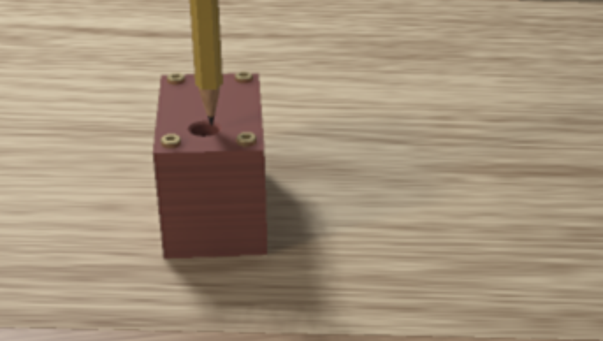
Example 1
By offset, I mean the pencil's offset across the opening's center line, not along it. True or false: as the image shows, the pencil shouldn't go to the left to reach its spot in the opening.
False
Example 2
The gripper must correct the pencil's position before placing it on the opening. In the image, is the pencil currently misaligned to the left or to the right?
To the right
